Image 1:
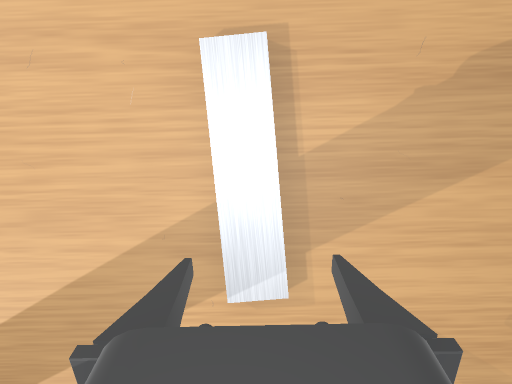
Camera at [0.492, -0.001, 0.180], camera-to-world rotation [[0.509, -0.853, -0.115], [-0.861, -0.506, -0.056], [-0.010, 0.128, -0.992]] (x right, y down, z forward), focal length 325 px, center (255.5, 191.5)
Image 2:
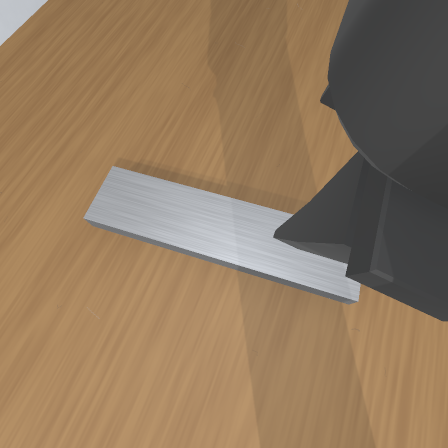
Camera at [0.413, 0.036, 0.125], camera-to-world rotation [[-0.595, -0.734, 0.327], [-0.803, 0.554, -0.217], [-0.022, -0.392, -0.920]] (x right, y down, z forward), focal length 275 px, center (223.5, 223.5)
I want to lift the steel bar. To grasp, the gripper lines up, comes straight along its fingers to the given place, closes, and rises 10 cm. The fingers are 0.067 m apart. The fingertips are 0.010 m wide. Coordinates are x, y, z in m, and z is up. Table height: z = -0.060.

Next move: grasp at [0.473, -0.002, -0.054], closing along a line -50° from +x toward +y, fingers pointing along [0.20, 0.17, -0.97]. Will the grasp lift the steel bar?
Yes
